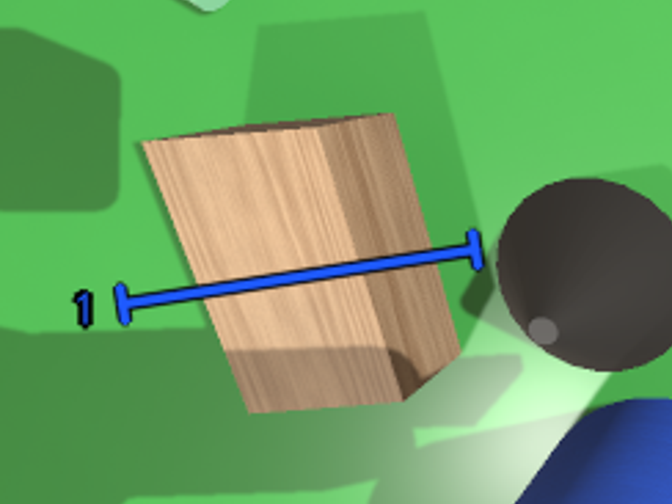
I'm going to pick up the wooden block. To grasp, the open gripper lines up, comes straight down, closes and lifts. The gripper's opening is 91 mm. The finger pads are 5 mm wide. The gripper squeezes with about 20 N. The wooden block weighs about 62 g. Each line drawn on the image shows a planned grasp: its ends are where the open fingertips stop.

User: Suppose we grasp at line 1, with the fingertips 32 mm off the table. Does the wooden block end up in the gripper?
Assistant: Yes
